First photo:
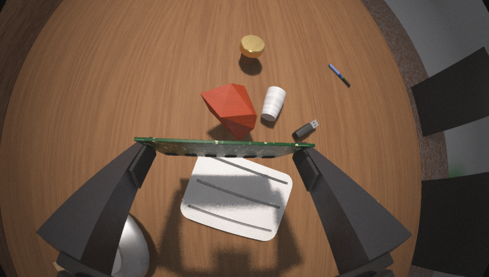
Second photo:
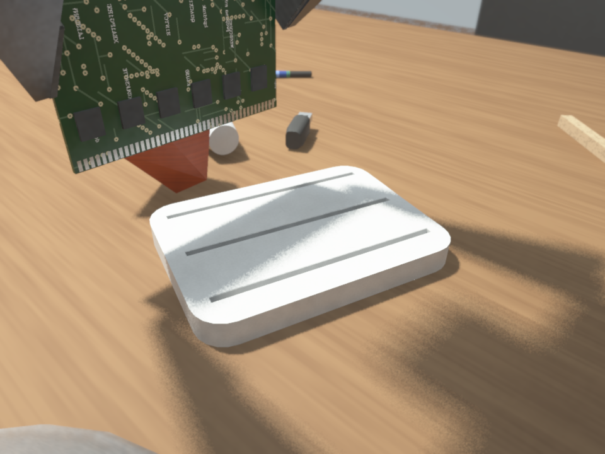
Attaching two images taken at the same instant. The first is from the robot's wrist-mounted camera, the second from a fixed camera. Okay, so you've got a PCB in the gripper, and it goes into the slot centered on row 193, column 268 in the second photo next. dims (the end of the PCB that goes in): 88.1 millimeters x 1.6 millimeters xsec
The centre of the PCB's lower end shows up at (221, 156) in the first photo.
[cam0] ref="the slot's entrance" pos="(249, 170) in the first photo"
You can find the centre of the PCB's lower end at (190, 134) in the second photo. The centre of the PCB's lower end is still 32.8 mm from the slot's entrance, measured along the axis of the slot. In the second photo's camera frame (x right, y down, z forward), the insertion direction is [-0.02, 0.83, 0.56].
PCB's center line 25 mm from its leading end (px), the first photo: (223, 152)
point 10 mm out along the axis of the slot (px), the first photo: (251, 170)
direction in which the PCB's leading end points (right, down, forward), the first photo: [-0.19, 0.20, 0.96]
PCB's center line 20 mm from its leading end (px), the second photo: (184, 80)
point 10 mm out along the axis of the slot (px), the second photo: (268, 172)
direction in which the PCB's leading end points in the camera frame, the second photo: [-0.02, 0.83, 0.56]
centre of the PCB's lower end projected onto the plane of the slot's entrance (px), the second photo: (199, 210)
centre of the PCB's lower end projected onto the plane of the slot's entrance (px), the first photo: (219, 159)
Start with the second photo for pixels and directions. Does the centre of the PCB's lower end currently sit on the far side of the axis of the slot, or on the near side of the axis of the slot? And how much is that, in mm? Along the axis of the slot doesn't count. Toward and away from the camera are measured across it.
10.5 mm to the near side
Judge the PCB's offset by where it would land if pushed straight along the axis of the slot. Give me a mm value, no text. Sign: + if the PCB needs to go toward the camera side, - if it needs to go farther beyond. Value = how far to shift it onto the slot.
-10.5
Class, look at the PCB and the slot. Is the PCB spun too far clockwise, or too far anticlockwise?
anticlockwise
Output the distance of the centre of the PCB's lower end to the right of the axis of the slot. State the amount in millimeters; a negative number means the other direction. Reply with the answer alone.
-29.3
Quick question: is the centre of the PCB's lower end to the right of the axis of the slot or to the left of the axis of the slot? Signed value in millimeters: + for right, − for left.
-29.3
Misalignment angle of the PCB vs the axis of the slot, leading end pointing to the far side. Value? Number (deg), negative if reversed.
0
